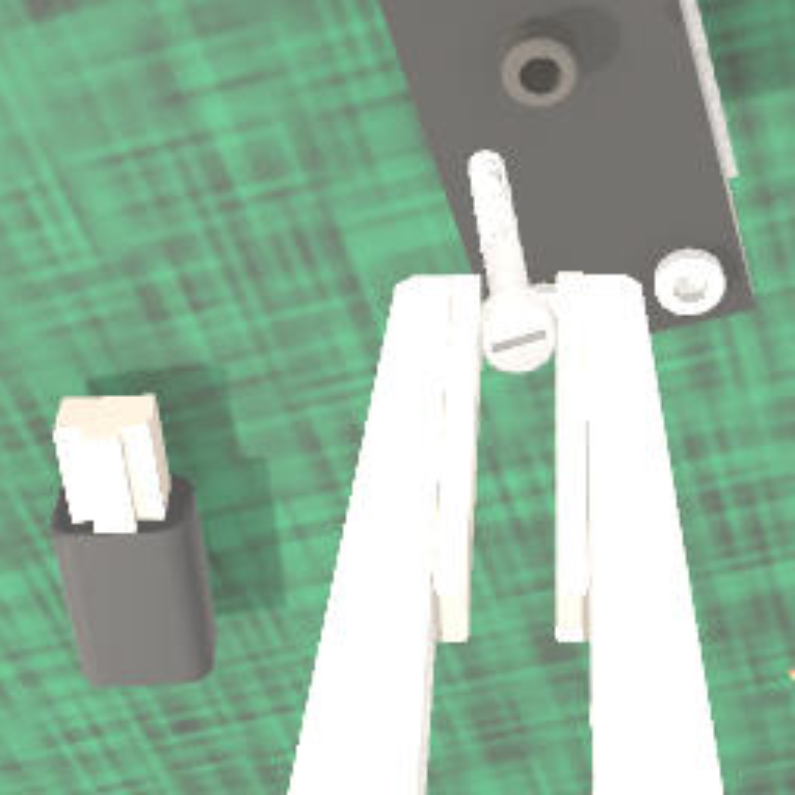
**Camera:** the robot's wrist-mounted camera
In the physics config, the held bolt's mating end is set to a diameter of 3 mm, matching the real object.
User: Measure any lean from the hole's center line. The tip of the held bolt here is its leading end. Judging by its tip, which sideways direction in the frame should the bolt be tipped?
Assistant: Right
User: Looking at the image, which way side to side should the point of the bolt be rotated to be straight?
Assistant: Right
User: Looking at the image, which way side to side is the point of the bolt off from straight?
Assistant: Left
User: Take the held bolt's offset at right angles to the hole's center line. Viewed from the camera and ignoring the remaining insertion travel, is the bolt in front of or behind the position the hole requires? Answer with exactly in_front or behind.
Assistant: behind
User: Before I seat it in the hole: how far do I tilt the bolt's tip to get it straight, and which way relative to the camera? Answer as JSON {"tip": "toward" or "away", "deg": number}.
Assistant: {"tip": "toward", "deg": 4}
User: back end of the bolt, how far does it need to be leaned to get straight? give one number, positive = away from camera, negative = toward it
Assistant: +4°
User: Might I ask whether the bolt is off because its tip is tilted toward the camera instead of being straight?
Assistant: No
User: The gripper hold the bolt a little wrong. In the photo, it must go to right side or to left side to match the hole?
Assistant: Right side
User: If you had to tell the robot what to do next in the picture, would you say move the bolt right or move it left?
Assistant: I'd say move it right.
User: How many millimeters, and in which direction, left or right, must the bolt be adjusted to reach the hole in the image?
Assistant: 4.9 mm, right
